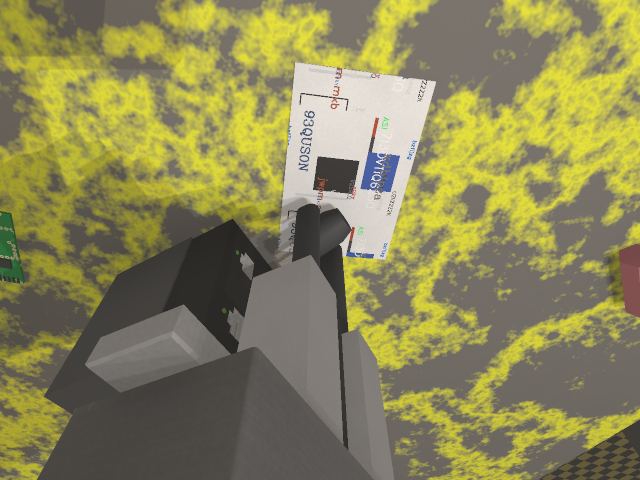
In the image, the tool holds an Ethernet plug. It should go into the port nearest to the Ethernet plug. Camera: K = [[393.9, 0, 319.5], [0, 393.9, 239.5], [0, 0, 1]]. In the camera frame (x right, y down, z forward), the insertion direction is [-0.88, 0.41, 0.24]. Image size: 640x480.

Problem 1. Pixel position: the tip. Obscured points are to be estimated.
(281, 261)

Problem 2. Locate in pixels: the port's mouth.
(248, 266)

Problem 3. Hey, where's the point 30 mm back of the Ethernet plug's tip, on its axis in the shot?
(336, 224)

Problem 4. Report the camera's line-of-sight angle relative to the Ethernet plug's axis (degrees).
74 degrees

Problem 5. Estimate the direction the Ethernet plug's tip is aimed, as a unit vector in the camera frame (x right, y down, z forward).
[-0.82, 0.55, 0.17]

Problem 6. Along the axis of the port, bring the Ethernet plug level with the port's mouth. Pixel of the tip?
(257, 272)

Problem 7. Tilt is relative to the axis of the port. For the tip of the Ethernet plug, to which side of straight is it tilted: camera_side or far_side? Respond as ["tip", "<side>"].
["tip", "camera_side"]

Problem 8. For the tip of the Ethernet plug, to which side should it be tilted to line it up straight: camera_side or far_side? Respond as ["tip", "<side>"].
["tip", "far_side"]

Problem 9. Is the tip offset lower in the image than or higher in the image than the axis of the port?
Lower

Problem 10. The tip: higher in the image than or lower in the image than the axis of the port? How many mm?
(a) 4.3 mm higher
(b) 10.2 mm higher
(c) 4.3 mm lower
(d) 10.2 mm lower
c

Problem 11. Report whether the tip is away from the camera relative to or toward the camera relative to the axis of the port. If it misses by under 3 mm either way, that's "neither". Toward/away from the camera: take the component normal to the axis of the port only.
Away

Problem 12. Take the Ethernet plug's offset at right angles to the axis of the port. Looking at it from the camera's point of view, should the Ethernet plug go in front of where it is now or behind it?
front
